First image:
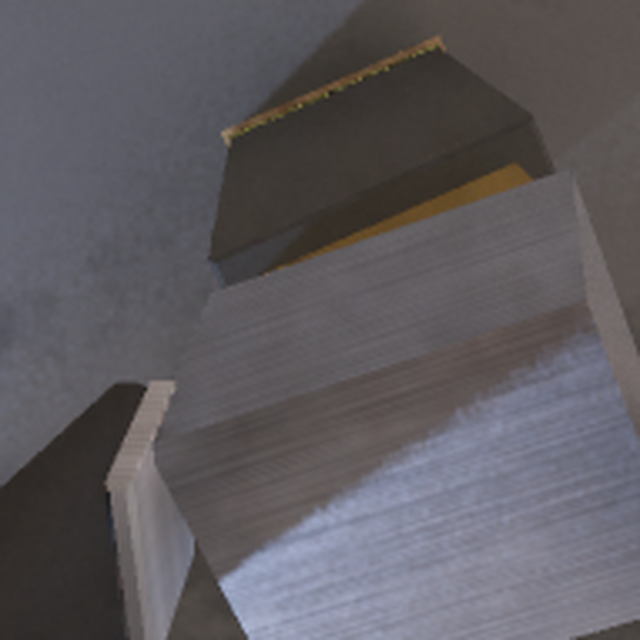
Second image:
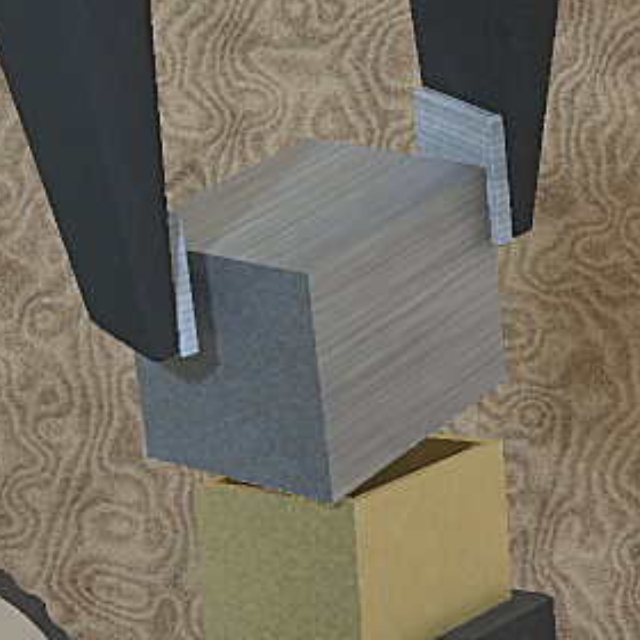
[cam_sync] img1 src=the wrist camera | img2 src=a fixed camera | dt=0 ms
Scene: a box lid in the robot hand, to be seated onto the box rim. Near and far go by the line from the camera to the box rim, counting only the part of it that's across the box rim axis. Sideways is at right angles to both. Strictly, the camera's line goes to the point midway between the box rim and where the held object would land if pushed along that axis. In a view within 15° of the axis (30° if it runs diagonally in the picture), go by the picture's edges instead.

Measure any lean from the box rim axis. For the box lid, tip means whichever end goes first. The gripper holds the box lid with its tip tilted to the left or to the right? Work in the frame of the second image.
The tip is tilted to the right.

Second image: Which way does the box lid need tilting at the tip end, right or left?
Left

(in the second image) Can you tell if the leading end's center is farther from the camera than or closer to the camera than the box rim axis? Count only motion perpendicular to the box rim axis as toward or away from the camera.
farther

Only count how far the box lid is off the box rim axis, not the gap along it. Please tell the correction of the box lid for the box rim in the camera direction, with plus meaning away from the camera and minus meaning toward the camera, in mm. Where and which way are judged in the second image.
-1.3 mm

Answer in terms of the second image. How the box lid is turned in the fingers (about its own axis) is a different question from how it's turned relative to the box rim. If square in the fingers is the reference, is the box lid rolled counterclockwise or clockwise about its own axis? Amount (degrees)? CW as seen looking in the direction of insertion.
20.1° counterclockwise

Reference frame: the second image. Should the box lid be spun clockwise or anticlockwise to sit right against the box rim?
anticlockwise

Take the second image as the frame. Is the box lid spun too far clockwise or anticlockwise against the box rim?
clockwise

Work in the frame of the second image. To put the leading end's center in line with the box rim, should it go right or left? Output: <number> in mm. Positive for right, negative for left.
2.0

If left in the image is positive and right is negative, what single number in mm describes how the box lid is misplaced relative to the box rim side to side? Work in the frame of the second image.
+2.0 mm

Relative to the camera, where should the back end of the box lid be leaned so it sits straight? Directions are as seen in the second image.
Away from the camera
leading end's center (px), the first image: [442, 360]
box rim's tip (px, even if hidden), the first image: [448, 366]
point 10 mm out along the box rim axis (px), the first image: [461, 398]
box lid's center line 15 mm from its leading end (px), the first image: [435, 442]
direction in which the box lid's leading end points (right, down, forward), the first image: [0.01, -0.45, 0.89]
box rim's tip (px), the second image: [351, 462]
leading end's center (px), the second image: [331, 419]
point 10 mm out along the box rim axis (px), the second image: [346, 377]
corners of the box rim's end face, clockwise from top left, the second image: [193, 485], [350, 426], [502, 439], [353, 503]
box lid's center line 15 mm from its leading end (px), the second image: [318, 301]
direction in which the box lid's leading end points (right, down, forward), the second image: [0.06, 0.94, 0.33]
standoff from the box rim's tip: 5.0 mm
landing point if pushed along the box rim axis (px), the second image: [334, 460]
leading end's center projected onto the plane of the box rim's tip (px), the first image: [436, 345]
